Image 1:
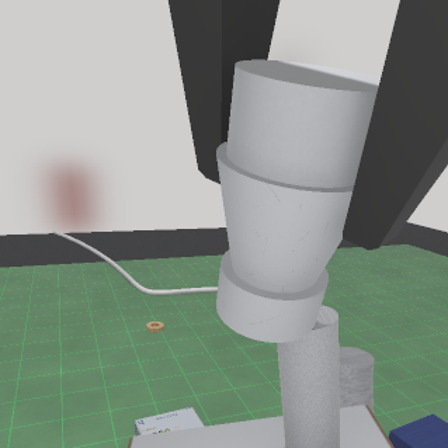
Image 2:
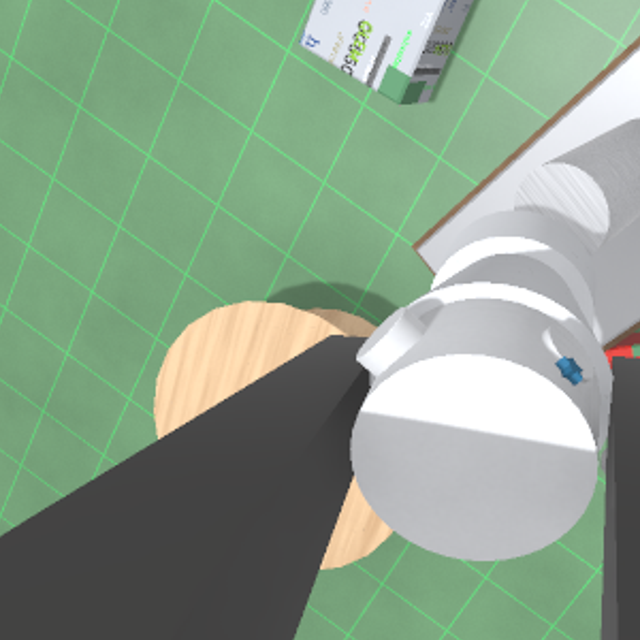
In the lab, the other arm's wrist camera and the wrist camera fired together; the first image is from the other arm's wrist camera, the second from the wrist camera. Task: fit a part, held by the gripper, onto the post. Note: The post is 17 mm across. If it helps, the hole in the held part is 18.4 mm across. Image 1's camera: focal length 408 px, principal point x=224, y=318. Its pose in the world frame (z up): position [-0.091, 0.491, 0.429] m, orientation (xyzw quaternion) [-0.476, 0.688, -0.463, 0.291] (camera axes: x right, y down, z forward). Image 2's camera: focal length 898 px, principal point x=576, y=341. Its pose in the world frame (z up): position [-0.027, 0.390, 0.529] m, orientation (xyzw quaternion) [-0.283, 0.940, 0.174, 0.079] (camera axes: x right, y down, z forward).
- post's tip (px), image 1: x=306, y=316
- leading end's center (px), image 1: x=266, y=309
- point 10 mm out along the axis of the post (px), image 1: x=304, y=281
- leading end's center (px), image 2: x=518, y=283
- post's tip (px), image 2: x=560, y=214
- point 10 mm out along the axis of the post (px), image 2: x=536, y=230
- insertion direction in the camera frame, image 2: [0.37, -0.37, 0.85]
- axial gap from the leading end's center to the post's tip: 0.0057 m
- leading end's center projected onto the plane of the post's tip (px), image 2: x=532, y=273
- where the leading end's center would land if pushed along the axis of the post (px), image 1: x=267, y=329

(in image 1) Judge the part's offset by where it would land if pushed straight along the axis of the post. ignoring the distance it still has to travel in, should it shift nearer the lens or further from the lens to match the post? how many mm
further from the lens, 6.5 mm

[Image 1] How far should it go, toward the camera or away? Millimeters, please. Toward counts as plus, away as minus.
-6.5 mm

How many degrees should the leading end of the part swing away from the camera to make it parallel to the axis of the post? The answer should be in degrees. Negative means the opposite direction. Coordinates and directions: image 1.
-13

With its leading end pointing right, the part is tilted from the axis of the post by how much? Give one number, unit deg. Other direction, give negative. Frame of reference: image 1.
-14

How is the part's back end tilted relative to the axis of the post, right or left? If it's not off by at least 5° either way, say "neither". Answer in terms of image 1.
right
